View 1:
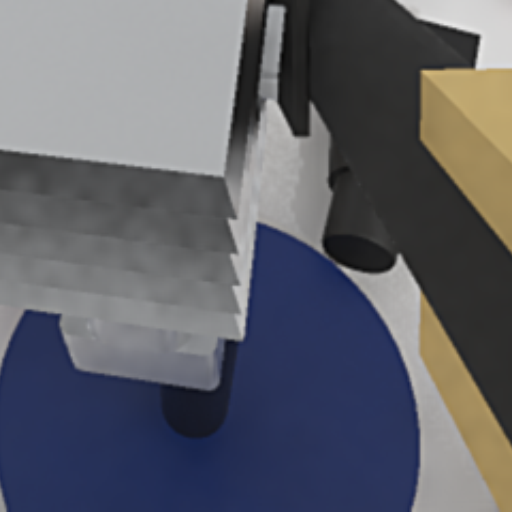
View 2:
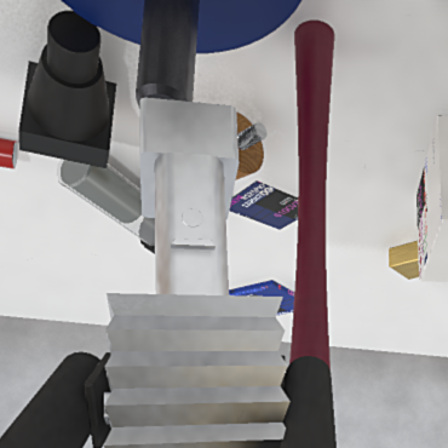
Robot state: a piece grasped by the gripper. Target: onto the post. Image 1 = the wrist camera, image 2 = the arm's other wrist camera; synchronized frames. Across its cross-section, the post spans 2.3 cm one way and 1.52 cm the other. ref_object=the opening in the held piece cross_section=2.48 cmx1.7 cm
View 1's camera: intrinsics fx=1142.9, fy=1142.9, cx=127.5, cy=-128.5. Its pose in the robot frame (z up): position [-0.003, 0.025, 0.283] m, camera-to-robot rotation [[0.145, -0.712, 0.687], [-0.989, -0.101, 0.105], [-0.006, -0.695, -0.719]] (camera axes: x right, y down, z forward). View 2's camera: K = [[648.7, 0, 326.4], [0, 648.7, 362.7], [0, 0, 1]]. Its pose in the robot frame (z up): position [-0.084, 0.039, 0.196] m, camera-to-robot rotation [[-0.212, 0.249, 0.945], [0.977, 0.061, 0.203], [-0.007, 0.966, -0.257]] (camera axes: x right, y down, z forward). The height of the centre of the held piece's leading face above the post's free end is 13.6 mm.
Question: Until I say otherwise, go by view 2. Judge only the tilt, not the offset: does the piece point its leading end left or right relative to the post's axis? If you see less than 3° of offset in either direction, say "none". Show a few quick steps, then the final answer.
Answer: Leading end at (186, 139)
50 mm back along its center line: (190, 299)
If it were straight, that would be at (174, 302)
The difference has a component of 14.6 px right
At about 3.82 px/mm, that's 14.6 / 3.82 = 3.8 mm
Its tail end leans asin(3.8 / 50) = 4° that way, so its leading end points left
Answer: left
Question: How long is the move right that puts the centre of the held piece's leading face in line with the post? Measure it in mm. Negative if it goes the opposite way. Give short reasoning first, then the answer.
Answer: Leading end at (186, 139), post at (163, 114)
Gap along the axis ≈ 13.6 mm
Pushed straight on, it lands at (189, 98)
Its miss has a component of 24.5 px right
Scale that way ≈ 3.46 px/mm
Offset = 24.5 / 3.46 = 7.1 mm
Answer: -7.1
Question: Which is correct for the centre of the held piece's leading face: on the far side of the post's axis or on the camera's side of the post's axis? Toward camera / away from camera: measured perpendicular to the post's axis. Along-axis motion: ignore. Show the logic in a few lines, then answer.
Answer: View 2: leading end at (186, 139), post at (163, 114)
View 1: leading end at (159, 284), post at (203, 275)
Let g be the gap along the axis, d the offset away from view 2's camera, and s the offset to the right in view 2
s ≈ 7.1 mm
In view 2 it looks 5.7 mm out along the axis: 0.82 g + 0.57 d - 0.01 s = 5.7
In view 1 it looks -2.5 mm out along the axis: 0.42 g + 0.91 d + 0.06 s = -2.5
Solving: g = 13.7 mm, d = -9.5 mm
Answer: camera's side
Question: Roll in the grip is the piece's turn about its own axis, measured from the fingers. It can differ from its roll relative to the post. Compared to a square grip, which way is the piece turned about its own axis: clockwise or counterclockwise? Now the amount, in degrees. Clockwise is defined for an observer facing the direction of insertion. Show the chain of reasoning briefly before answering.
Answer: Across its leading end, its midline runs from (140, 135) to (230, 142)
Square in the fingers, that would run from (142, 141) to (230, 137)
So it's rolled about 12° clockwise
Answer: 12° clockwise
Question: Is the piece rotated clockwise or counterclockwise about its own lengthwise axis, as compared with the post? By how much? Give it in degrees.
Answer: 12° clockwise
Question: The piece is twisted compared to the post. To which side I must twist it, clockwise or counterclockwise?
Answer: Counterclockwise
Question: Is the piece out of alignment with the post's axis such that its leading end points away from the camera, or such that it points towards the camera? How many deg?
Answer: 3° away
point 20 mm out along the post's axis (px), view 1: (208, 225)
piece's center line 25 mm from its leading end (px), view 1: (148, 223)
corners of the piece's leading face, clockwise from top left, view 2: (139, 96), (237, 105), (225, 174), (142, 169)
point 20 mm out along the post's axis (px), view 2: (158, 172)
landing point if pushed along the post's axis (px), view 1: (158, 316)
